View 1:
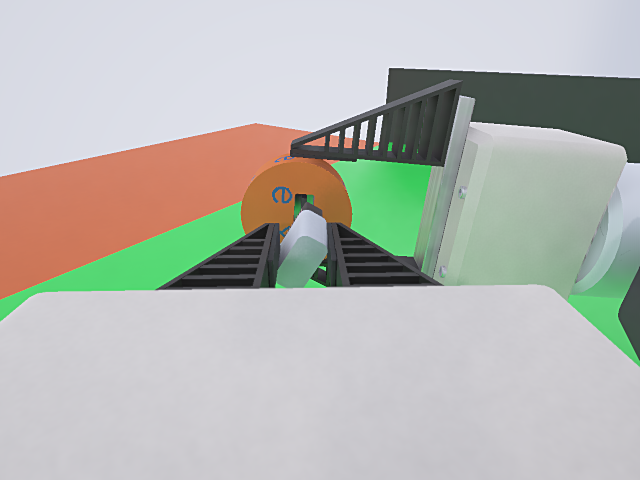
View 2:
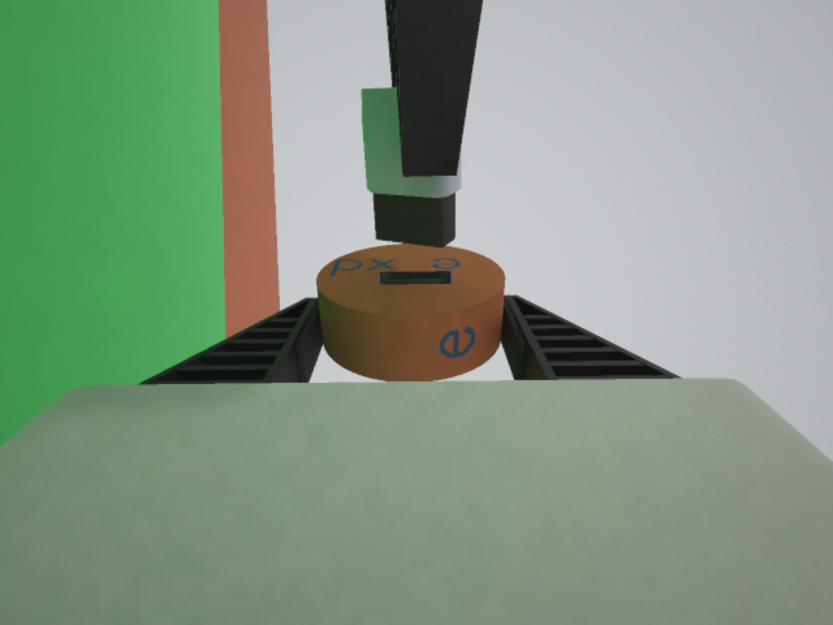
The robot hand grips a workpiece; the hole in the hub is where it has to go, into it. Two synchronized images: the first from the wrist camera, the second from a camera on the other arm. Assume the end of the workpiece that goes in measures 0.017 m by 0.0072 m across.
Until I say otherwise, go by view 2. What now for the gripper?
Roll the workpiece 27° anticlockwise, as seen from its rear end. Then push it straight in.
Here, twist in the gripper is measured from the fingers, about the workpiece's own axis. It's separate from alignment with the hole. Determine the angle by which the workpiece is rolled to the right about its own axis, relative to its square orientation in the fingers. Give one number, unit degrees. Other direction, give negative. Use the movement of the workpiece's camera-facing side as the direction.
-31
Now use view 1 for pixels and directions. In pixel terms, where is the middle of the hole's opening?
x=303, y=215
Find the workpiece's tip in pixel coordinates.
x=303, y=223
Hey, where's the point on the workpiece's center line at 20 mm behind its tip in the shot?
x=301, y=247
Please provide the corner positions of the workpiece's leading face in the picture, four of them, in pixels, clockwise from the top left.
x=306, y=200, x=323, y=210, x=300, y=245, x=284, y=236
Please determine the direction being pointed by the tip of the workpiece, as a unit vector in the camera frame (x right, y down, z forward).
[-0.01, -0.44, 0.90]
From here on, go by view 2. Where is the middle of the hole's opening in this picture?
x=415, y=277
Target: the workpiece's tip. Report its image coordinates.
x=415, y=239
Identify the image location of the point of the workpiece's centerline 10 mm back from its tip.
x=413, y=194
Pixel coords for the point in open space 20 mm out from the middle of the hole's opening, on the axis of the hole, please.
x=414, y=191
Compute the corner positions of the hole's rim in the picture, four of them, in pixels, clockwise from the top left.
x=379, y=271, x=451, y=270, x=453, y=283, x=376, y=284
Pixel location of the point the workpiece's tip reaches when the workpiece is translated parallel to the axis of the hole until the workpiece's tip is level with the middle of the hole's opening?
x=415, y=277
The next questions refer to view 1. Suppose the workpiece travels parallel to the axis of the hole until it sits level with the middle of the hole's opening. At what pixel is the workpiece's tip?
x=303, y=214
